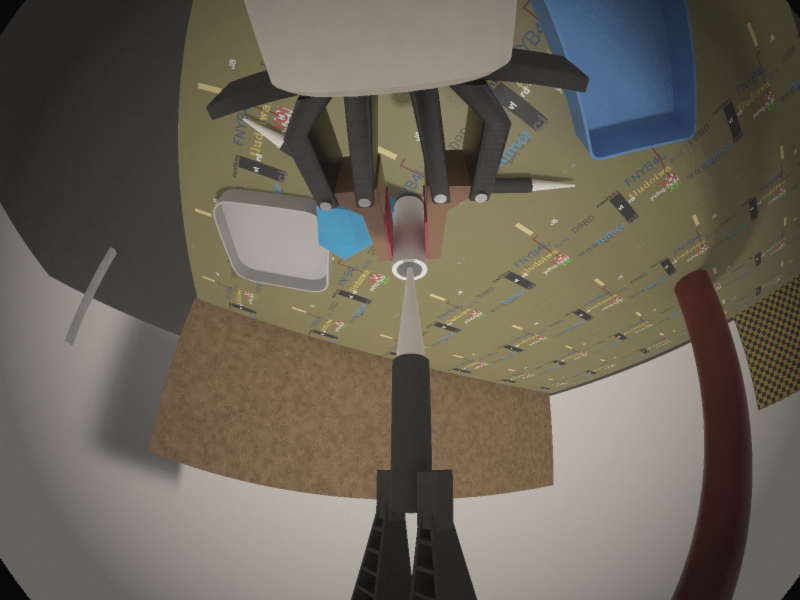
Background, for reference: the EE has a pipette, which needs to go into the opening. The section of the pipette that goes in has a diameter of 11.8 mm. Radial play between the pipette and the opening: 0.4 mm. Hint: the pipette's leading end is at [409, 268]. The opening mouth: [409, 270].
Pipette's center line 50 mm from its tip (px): [410, 369]
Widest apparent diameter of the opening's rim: 26 px
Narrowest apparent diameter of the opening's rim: 16 px
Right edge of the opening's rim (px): [422, 270]
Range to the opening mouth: 14.4 cm
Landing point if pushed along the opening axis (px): [409, 267]
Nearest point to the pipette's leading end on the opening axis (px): [409, 270]
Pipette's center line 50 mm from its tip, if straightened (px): [410, 369]
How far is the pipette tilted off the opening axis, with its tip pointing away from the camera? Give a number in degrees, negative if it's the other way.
0
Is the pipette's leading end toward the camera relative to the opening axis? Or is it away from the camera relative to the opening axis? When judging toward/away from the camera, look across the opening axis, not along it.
Toward
